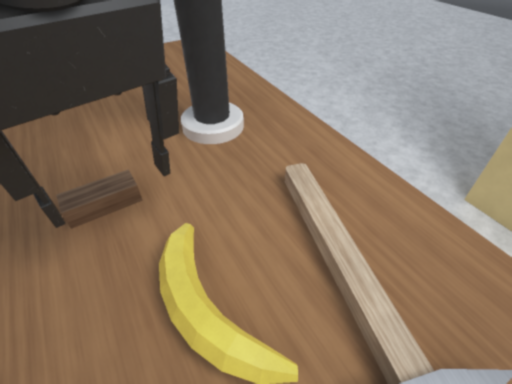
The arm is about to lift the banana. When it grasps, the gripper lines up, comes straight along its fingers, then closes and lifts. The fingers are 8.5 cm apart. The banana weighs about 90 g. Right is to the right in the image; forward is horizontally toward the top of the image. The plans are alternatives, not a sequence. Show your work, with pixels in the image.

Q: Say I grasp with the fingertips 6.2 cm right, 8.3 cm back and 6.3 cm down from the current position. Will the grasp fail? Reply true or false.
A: Open fingertips: [131, 357] and [224, 288]
Their height above the table: 0.5 cm
Way in: clear.
The fingers overlap it by 2.6 cm from their tips.
Width at the pads: 3.3 cm
Once gripped, the pads press on it head-on.
Weight: about 90 g
Center of mass: [200, 302]
The pads can hold that.
Answer: false

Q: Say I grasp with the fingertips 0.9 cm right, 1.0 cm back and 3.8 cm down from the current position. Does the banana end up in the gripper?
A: Open fingertips: [86, 253] and [174, 206]
Their height above the table: 3.1 cm
Way in: clear.
Between the pads: nothing. They close 2.1 cm to the side of it.
Answer: No.

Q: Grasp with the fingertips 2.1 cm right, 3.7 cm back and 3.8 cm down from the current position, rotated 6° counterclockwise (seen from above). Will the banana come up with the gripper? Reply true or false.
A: Open fingertips: [90, 286] and [178, 225]
Their height above the table: 3.1 cm
Way in: clear.
Between the pads: nothing. They close 0.4 cm short of it.
Answer: false

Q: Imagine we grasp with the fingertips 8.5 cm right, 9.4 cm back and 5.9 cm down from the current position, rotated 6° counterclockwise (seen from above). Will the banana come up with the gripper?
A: Open fingertips: [161, 376] and [246, 293]
Their height above the table: 1.0 cm
Way in: clear.
The fingers overlap it by 2.0 cm from their tips.
Width at the pads: 3.2 cm
Once gripped, the pads press on it head-on.
Weight: about 90 g
Center of mass: [200, 302]
The pads can hold that.
Answer: Yes.

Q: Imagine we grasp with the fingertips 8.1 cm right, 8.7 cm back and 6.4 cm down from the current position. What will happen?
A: Open fingertips: [157, 362] and [247, 293]
Their height above the table: 0.4 cm
Way in: clear.
The fingers overlap it by 2.6 cm from their tips.
Width at the pads: 3.3 cm
Once gripped, the pads press on it about 5° from head-on.
Weight: about 90 g
Center of mass: [200, 302]
The pads can hold that.
Answer: It's held firmly, and lifts cleanly.

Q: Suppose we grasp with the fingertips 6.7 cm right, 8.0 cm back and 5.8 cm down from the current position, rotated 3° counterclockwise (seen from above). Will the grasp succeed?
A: Open fingertips: [139, 351] and [228, 280]
Their height above the table: 1.0 cm
Way in: clear.
The fingers overlap it by 2.0 cm from their tips.
Width at the pads: 3.3 cm
Once gripped, the pads press on it about 5° from head-on.
Weight: about 90 g
Center of mass: [200, 302]
The pads can hold that.
Answer: Yes.
